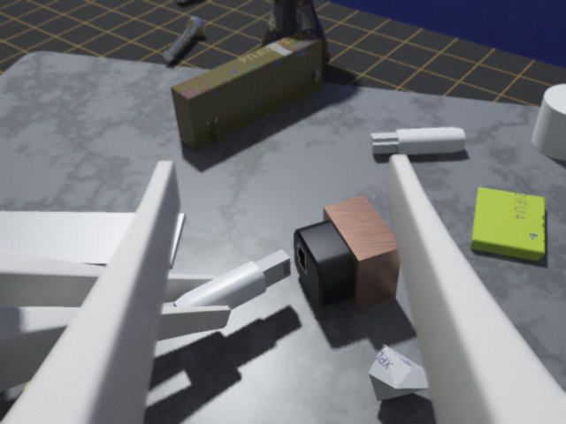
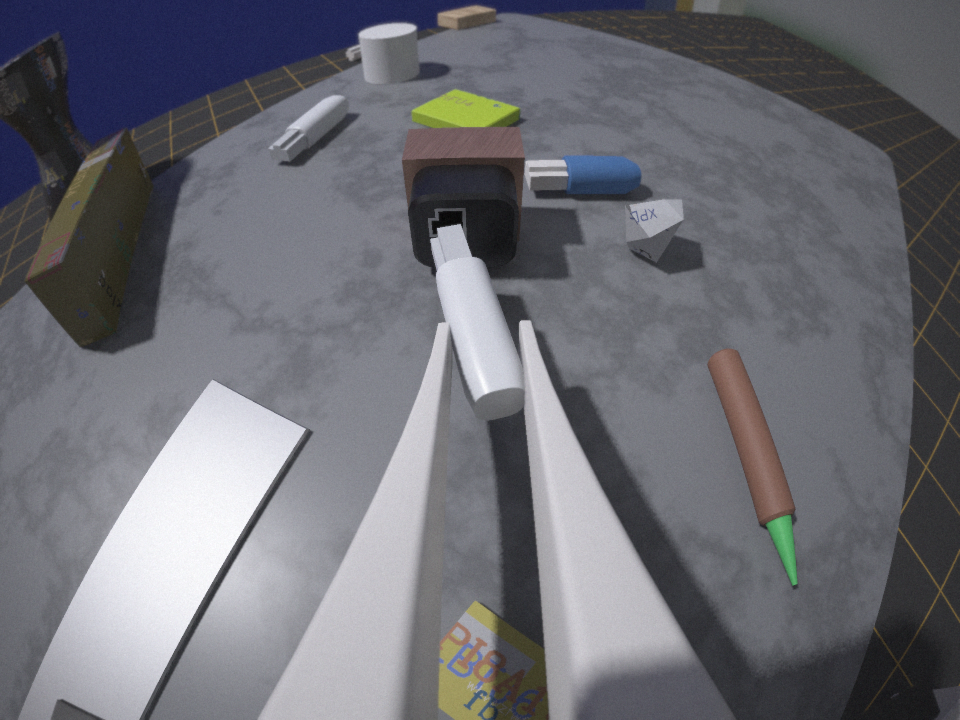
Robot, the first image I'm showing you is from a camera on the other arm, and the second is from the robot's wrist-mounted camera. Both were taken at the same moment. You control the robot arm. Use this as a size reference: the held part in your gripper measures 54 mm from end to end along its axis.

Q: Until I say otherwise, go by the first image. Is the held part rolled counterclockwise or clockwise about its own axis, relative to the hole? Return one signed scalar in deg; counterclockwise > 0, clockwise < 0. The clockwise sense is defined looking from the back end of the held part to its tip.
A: 1

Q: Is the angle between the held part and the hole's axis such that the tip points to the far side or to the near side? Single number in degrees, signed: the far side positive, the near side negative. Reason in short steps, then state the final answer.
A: If it were straight, the held part would be seen about 77° from end-on
It's seen about 69° from end-on
Its back end leans 77 - 69 = 8° to the near side, so its tip points to the far side
Answer: 8

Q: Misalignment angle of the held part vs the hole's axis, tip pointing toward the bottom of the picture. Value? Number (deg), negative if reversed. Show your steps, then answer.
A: Tip at (286, 262)
30 mm back along its center line: (229, 291)
If it were straight, that would be at (224, 281)
The difference has a component of 10.9 px toward the bottom of the picture
At about 2.27 px/mm, that's 10.9 / 2.27 = 4.8 mm
Its back end leans asin(4.8 / 30) = 9° that way, so its tip points toward the top of the picture
Answer: -9

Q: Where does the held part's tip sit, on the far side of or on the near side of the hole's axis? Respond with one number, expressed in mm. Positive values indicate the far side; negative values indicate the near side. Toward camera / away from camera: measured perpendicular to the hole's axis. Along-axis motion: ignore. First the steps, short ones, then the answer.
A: The first image: tip at (286, 262), hole at (302, 258)
The second image: tip at (450, 241), hole at (451, 226)
Let g be the gap along the axis, d the offset away from the first image's camera, and s the offset downward in the first image
s ≈ -0.6 mm
In the first image it looks 7.4 mm out along the axis: 0.97 g + 0.25 d = 7.4
In the second image it looks -0.1 mm across the axis (right is positive): -0.59 d + 0.81 s = -0.1
Solving: g = 7.8 mm, d = -0.7 mm
Answer: -0.7

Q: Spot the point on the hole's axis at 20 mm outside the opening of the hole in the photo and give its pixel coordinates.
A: (261, 271)

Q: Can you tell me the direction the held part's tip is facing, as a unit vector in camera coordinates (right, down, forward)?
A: [0.84, -0.39, 0.39]

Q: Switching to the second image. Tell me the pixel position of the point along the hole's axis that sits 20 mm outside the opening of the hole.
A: (449, 273)

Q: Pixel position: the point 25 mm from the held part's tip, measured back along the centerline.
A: (469, 304)

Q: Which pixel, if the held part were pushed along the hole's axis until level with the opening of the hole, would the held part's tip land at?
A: (450, 224)

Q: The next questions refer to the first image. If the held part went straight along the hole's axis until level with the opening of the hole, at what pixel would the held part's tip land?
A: (302, 257)

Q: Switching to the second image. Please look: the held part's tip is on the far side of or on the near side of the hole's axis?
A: near side

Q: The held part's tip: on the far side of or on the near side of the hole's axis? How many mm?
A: near side, 0.9 mm
